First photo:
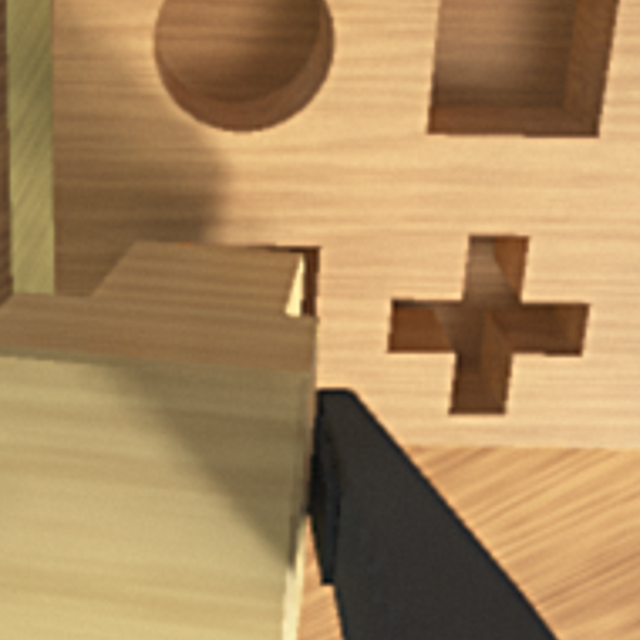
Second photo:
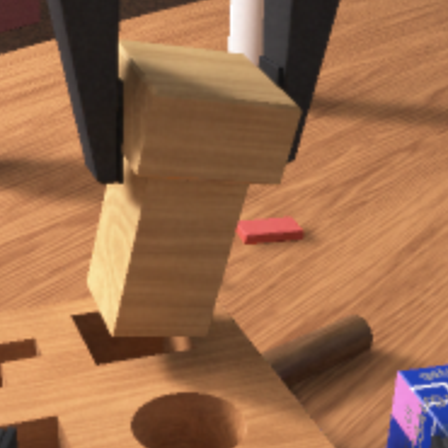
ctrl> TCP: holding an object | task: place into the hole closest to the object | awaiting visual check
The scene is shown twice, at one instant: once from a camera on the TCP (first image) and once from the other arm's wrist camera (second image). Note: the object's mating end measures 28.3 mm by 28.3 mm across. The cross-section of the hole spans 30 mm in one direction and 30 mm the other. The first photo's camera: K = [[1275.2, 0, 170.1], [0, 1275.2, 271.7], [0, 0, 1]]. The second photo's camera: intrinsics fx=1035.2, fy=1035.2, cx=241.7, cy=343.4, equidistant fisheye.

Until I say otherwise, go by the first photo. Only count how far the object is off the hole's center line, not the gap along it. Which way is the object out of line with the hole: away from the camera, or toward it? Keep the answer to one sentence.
It is out of line toward the camera.
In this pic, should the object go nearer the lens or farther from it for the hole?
Farther
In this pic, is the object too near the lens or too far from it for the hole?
Too near
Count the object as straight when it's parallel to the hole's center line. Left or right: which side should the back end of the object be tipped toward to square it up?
Right
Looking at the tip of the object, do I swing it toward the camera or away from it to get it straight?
Toward
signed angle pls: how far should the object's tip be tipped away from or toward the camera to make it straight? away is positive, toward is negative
-7°
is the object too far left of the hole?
yes
